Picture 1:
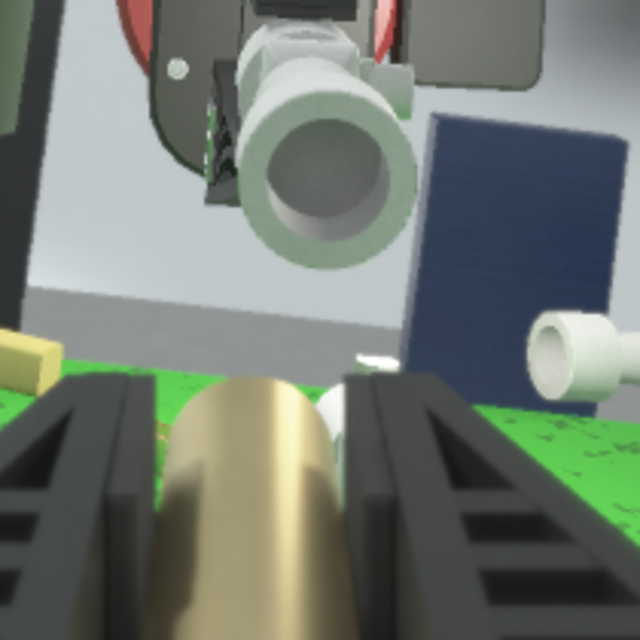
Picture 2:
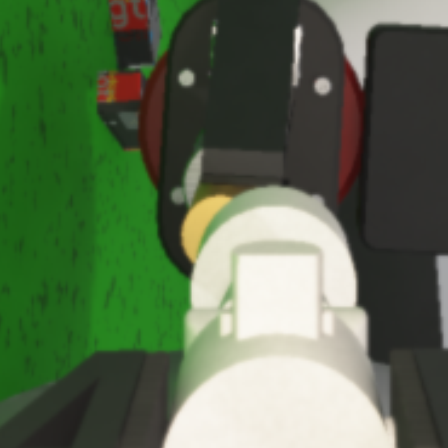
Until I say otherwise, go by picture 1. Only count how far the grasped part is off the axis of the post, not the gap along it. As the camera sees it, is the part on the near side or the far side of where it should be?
the near side

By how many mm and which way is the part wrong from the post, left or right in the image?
11 mm right

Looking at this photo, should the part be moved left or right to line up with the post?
It should be moved left.
